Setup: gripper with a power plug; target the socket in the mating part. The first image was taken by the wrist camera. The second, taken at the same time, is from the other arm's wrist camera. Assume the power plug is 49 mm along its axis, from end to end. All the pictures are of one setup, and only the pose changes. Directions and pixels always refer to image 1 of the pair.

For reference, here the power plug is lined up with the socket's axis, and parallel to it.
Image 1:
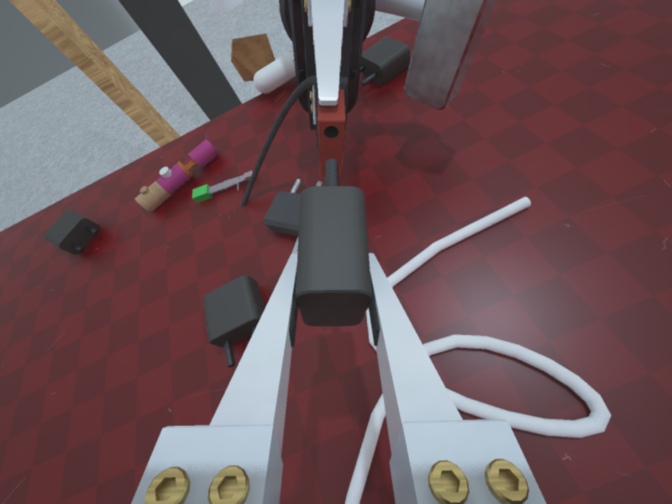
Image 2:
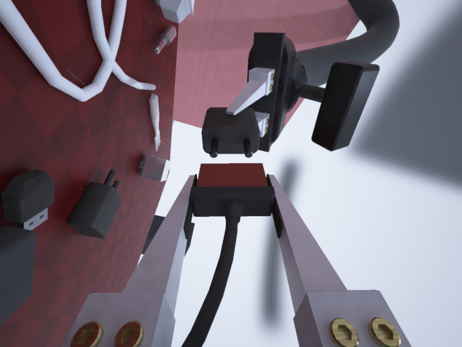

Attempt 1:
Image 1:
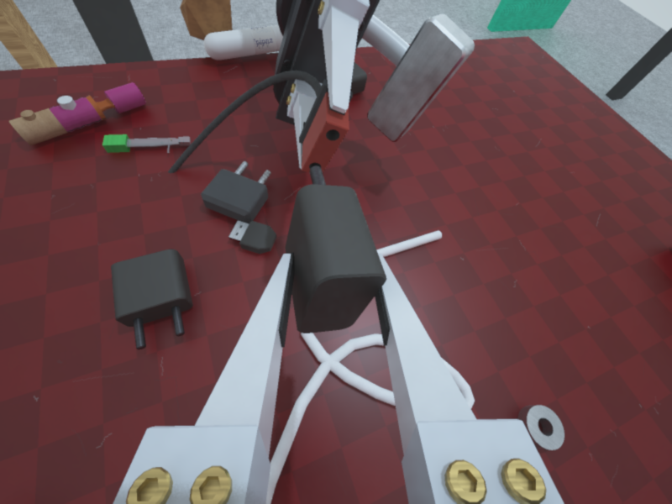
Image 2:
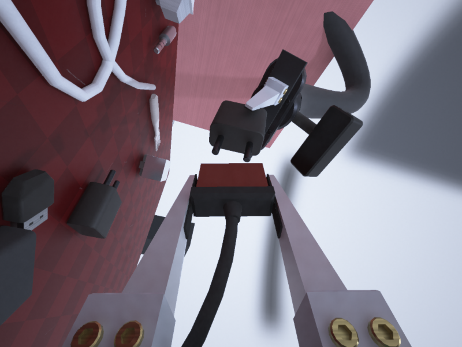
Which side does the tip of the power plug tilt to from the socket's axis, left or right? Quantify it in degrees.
Left, 11°
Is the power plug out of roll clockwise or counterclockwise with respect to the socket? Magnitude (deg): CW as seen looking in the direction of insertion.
Counterclockwise, 8°
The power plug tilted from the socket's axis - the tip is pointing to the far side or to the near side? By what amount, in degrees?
Far side, 8°
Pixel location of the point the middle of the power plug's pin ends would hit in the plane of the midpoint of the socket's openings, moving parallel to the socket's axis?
[311, 148]
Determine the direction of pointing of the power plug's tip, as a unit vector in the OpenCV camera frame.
[-0.21, -0.80, 0.56]

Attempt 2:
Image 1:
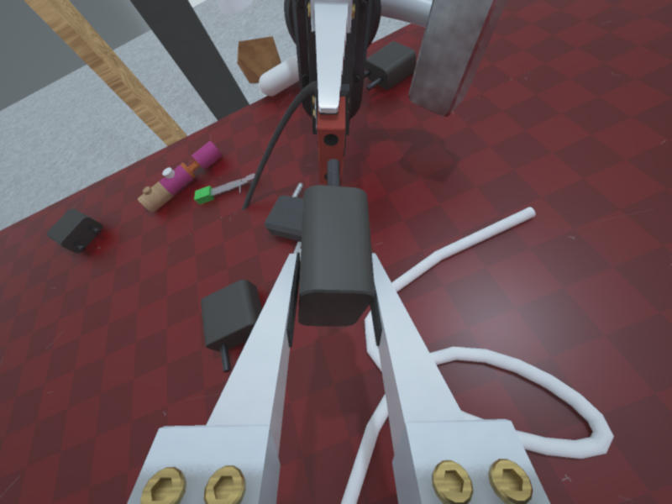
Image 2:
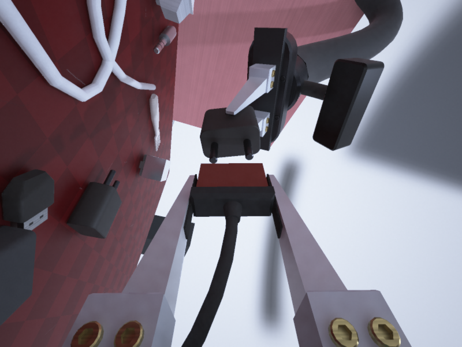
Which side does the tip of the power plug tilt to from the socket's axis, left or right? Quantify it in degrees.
Left, 2°
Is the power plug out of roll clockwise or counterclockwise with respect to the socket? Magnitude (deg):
Clockwise, 6°
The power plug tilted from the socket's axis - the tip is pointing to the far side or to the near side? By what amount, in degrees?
0°
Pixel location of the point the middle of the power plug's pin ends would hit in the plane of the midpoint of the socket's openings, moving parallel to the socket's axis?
[331, 160]
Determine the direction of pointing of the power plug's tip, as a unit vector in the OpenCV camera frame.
[-0.02, -0.89, 0.46]

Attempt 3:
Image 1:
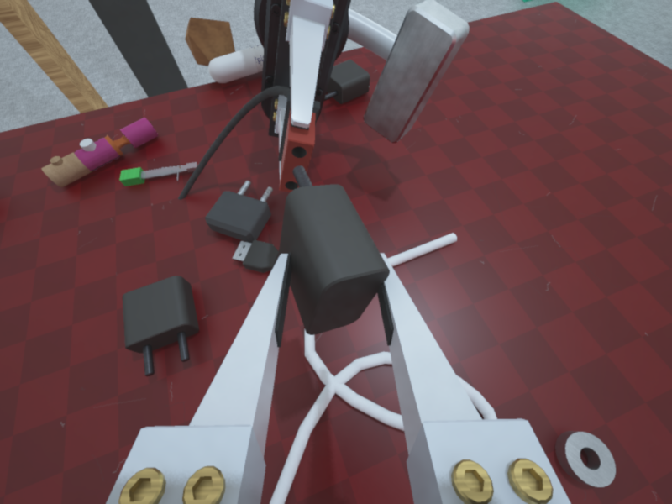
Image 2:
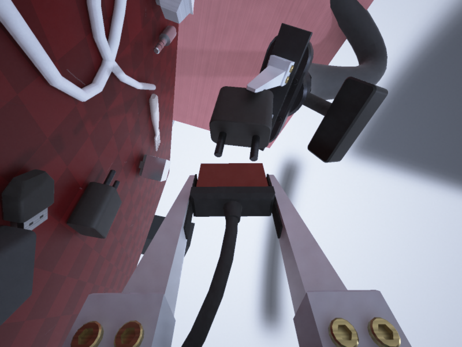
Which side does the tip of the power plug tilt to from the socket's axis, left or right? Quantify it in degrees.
Left, 19°
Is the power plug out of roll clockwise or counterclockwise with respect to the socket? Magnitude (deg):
Counterclockwise, 1°
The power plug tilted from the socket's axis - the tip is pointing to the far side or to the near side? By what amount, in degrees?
Far side, 8°
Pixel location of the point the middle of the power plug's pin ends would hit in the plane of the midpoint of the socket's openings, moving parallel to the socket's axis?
[296, 166]
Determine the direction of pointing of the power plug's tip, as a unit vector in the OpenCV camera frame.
[-0.37, -0.79, 0.50]

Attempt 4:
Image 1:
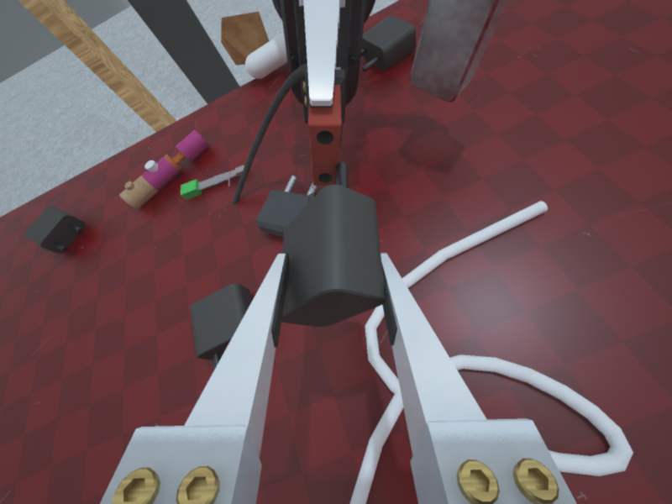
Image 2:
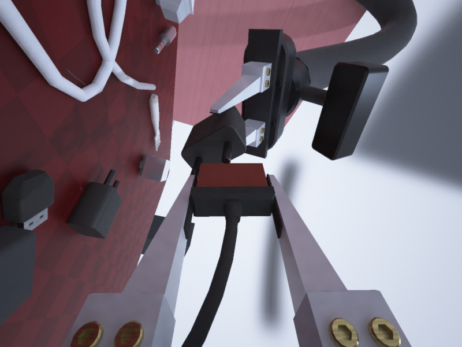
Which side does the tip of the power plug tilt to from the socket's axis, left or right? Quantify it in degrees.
0°
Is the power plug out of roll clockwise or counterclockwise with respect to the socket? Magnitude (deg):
Clockwise, 32°
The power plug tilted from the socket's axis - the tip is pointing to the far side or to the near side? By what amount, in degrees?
Far side, 3°
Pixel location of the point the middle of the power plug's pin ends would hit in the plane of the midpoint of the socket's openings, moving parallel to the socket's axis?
[326, 180]
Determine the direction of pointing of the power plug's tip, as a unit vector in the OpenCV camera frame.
[-0.02, -0.89, 0.46]

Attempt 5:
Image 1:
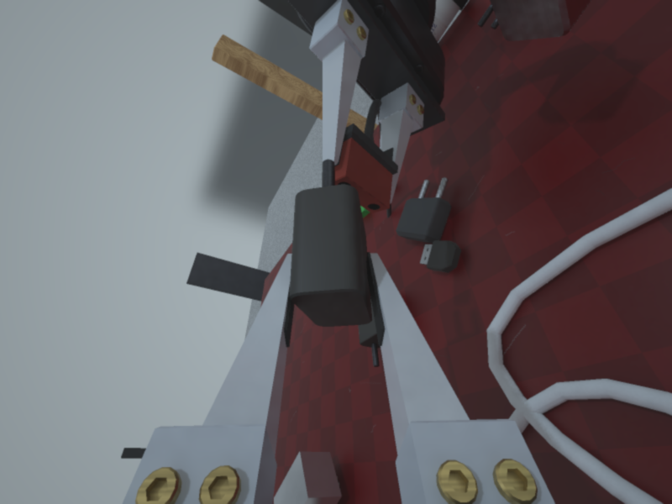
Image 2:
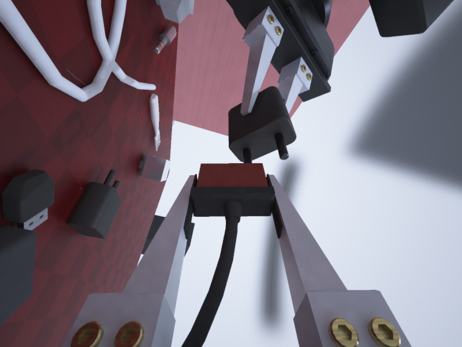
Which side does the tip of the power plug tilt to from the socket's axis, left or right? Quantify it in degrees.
Left, 9°
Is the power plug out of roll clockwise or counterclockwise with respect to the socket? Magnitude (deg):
Clockwise, 33°
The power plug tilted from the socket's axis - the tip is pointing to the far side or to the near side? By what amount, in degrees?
Far side, 9°
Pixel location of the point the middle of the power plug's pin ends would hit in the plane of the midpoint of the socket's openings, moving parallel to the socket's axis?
[334, 175]
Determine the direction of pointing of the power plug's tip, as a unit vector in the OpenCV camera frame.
[-0.02, -0.89, 0.46]
